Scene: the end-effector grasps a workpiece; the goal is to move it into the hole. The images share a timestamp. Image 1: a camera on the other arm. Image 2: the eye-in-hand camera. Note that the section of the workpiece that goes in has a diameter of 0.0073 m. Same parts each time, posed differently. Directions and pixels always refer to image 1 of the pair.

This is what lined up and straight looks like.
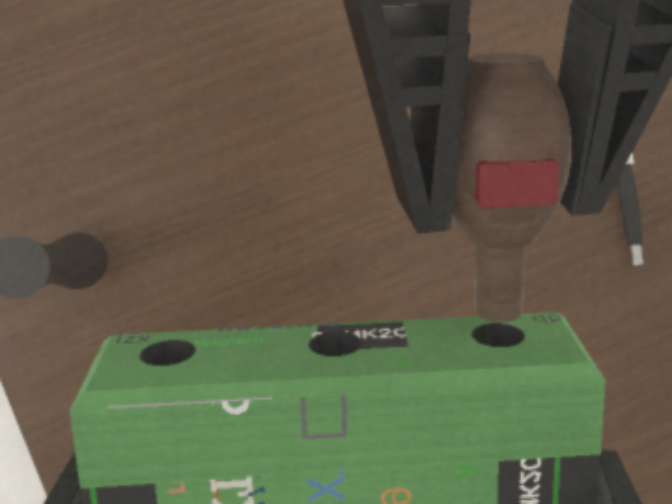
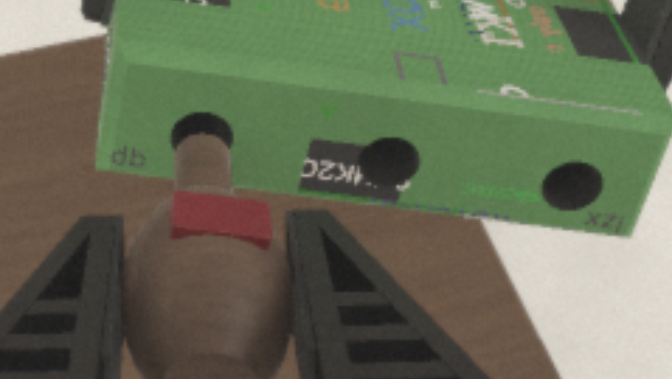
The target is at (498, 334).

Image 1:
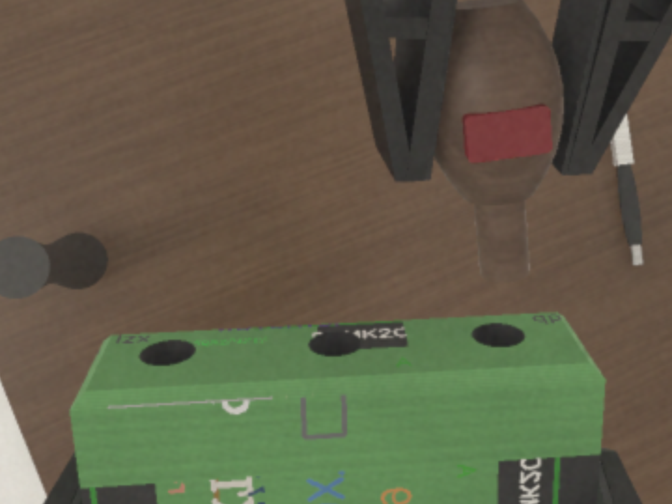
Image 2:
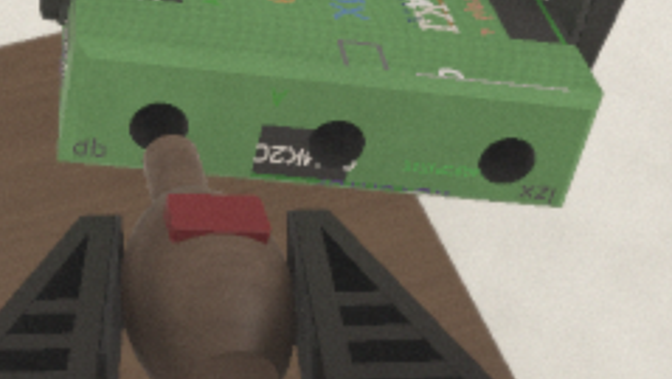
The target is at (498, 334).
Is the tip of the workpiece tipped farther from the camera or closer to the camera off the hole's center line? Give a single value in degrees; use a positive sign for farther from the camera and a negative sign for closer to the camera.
+2
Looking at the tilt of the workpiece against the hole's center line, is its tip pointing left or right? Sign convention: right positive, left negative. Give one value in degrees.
+6
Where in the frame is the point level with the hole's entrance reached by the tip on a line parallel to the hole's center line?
(502, 347)

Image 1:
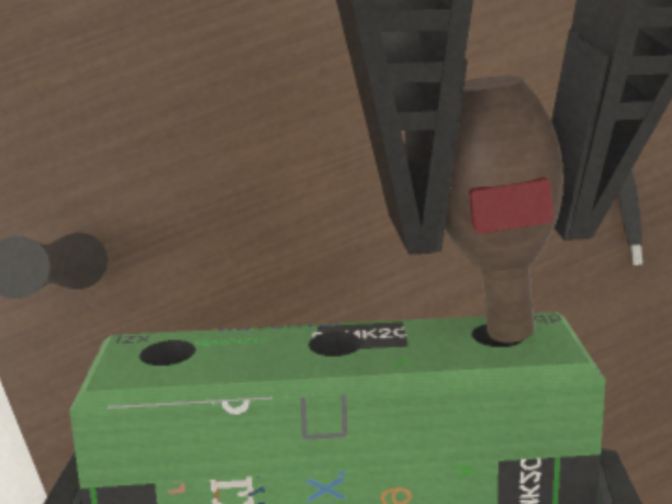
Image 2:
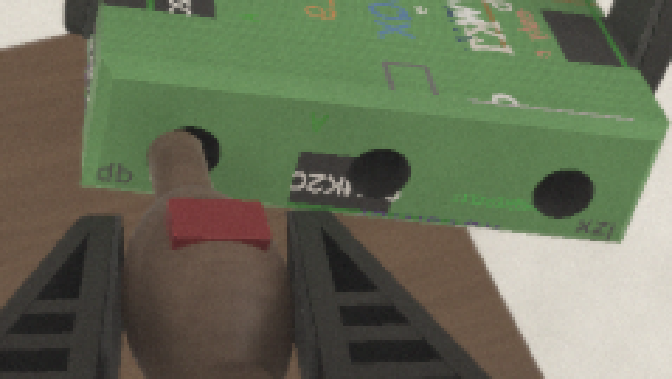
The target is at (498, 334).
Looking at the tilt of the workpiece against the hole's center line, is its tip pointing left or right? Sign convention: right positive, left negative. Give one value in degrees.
+7
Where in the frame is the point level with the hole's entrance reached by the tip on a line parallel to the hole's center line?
(511, 335)

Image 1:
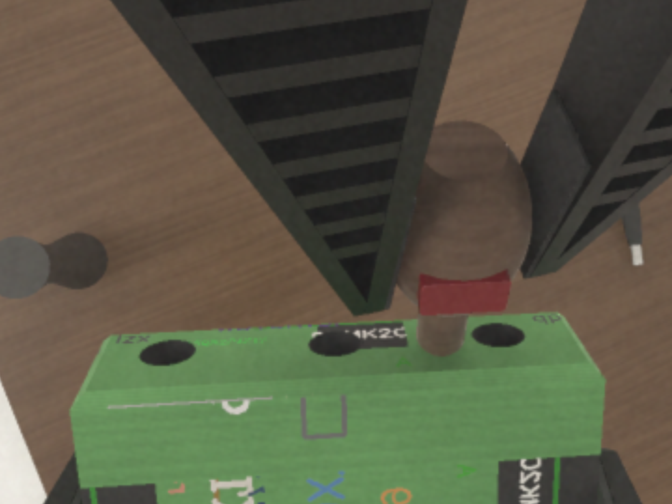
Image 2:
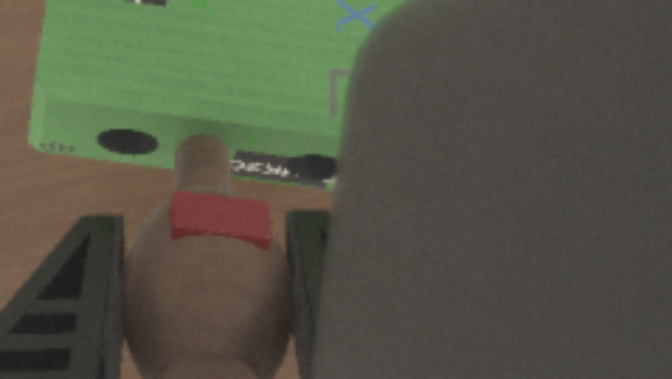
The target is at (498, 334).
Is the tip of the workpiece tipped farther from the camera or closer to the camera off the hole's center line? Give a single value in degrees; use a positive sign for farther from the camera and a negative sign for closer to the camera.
+29
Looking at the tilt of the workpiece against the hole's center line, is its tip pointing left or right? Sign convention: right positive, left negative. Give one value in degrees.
-5
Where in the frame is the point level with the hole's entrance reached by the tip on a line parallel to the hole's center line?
(440, 347)

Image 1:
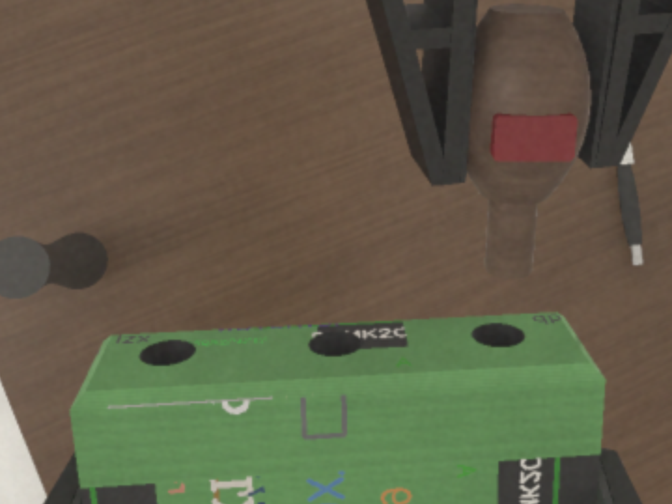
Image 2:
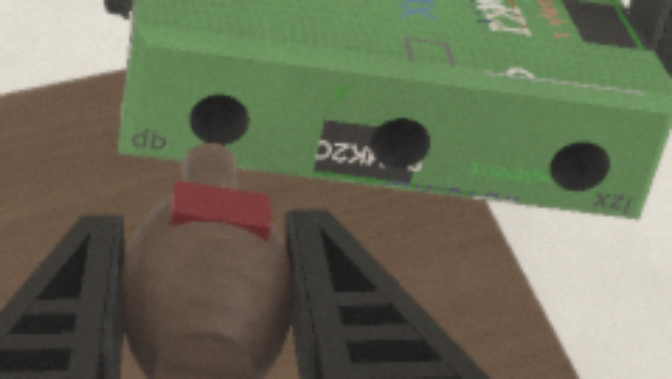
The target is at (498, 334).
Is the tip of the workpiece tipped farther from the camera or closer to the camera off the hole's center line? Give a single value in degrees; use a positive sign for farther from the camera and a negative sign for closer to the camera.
+2
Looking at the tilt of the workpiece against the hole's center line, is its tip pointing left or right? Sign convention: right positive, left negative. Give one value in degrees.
-2
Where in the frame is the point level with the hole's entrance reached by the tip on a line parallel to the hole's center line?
(506, 333)
